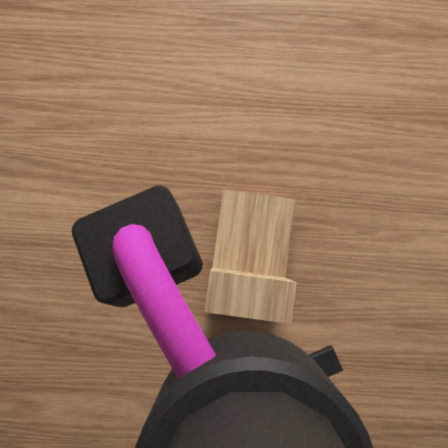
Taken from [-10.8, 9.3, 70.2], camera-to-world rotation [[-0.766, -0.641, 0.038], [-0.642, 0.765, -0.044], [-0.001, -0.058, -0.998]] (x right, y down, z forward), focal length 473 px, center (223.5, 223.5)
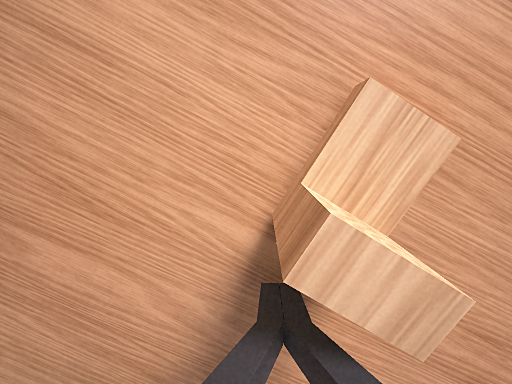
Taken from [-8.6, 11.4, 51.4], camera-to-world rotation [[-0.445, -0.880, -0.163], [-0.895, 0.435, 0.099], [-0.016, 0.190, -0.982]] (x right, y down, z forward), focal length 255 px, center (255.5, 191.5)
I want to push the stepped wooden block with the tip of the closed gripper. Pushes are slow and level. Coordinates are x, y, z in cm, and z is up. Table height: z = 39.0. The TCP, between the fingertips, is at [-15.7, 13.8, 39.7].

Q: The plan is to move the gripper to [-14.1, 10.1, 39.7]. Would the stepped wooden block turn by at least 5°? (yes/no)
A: yes
